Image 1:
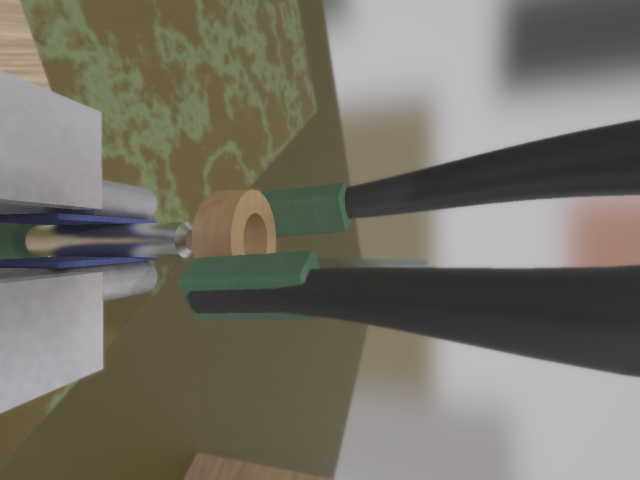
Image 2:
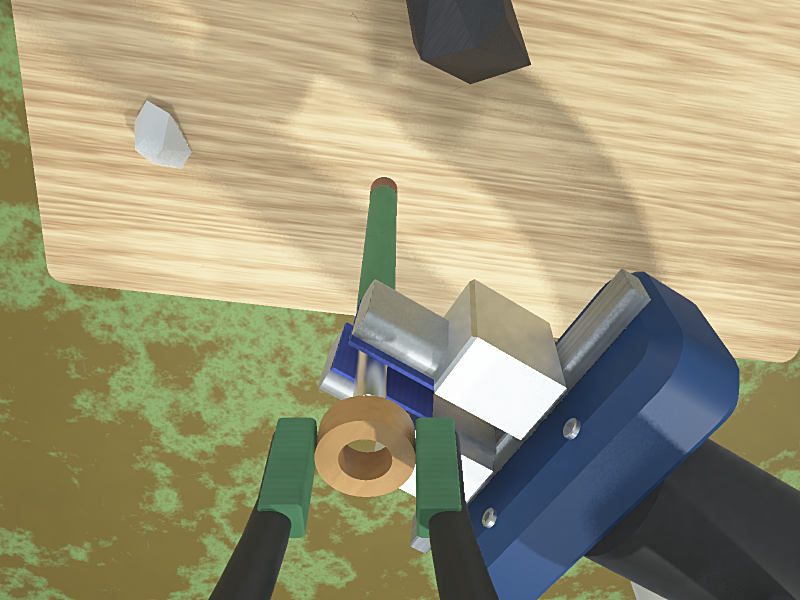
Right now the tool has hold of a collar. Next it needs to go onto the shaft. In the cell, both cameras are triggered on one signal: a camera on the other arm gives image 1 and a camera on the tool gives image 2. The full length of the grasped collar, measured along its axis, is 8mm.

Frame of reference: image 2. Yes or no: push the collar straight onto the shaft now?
Yes. It's lined up and straight, so push it straight on.
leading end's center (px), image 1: (220, 240)
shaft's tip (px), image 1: (191, 239)
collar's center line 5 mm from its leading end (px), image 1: (241, 240)
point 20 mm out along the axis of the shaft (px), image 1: (277, 239)
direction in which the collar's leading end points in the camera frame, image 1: [-0.96, 0.01, 0.29]
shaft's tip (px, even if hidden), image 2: (368, 412)
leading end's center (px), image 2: (367, 432)
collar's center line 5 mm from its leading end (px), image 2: (365, 448)
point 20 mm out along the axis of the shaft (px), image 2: (363, 477)
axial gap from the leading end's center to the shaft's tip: 0.007 m
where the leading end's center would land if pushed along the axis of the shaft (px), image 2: (368, 412)
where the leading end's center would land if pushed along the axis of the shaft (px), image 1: (191, 240)
